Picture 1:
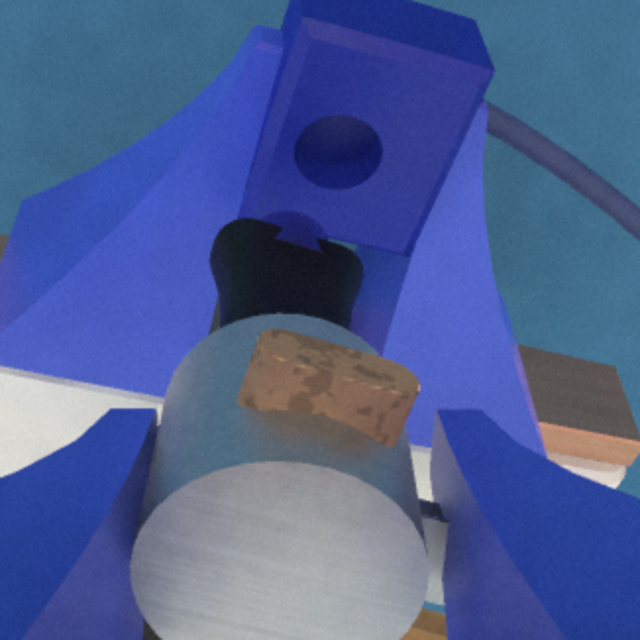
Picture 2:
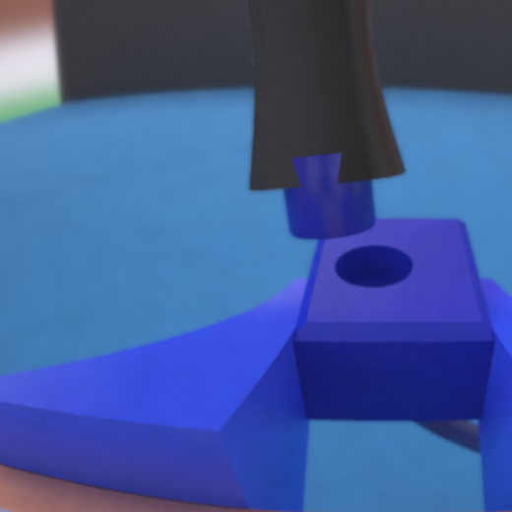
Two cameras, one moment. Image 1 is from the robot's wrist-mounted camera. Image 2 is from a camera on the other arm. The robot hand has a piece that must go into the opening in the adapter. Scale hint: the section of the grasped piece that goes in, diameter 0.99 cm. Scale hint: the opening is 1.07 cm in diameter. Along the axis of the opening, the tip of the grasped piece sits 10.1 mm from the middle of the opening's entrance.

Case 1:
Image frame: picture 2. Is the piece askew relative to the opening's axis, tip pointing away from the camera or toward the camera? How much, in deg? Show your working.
If it were straight, the piece would be seen about 62° from end-on
It's seen about 77° from end-on
Its rear end leans 77 - 62 = 15° away from the camera, so its tip points toward the camera
=> Toward, 15 degrees
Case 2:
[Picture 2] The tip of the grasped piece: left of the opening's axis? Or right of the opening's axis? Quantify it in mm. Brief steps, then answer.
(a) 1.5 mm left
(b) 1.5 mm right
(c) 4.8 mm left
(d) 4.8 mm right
Tip at [332, 228], opening at [373, 265]
Gap along the axis ≈ 10.1 mm
Pushed straight in, it lands at [338, 301]
Its miss has a component of 37.3 px left
Scale that way ≈ 7.74 px/mm
Offset = 37.3 / 7.74 = 4.8 mm
=> c
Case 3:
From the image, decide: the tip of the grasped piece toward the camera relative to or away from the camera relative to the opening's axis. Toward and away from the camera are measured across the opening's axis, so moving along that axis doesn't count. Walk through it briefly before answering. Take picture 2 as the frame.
Picture 2: tip at [332, 228], opening at [373, 265]
Picture 1: tip at [287, 248], opening at [338, 153]
Let g be the gap along the axis, d the offset away from picture 2's camera, and s the offset to the right in picture 2
s ≈ -4.8 mm
In picture 2 it looks 4.2 mm out along the axis: 0.84 g + 0.54 d + 0.02 s = 4.2
In picture 1 it looks 10.5 mm out along the axis: 0.54 g - 0.8 d + 0.25 s = 10.5
Solving: g = 10.1 mm, d = -7.8 mm
=> Toward
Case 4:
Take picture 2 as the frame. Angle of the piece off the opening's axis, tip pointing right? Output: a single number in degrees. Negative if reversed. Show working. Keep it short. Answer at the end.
Tip at [332, 228]
20 mm back along its center line: [312, 48]
If it were straight, that would be at [323, 47]
The difference has a component of 13.2 px left
At about 9.83 px/mm, that's 13.2 / 9.83 = 1.3 mm
Its rear end leans asin(1.3 / 20) = 4° that way, so its tip points right
=> 4
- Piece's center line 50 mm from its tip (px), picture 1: [280, 516]
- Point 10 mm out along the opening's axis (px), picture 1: [342, 200]
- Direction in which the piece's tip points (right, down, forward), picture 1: [0.01, -0.49, 0.87]
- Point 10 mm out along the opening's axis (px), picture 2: [372, 198]
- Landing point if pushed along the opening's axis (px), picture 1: [286, 198]
